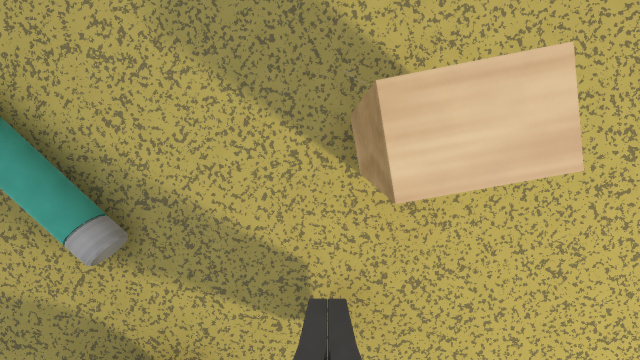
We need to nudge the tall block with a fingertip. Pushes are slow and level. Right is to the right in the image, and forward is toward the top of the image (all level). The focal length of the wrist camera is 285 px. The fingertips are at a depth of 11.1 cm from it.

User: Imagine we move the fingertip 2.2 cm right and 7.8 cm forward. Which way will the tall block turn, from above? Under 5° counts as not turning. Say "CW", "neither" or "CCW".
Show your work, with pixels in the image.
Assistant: The push goes from (327, 324) to (388, 122).
In the image, it goes mostly up.
The center of mass is at (425, 133). Projected to the push's height, it's at (408, 135).
The push's line passes left of the center of mass.
Pushing up, left of the center of mass, turns it clockwise.
Answer: CW

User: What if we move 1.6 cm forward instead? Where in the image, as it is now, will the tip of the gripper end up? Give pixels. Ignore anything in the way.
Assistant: (326, 284)

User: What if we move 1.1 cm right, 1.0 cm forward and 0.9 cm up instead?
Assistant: (360, 315)

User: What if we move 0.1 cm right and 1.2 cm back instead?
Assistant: (330, 353)

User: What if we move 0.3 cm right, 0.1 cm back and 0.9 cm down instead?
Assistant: (335, 313)

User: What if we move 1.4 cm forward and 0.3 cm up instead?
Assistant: (327, 293)

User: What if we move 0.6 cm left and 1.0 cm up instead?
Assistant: (310, 341)
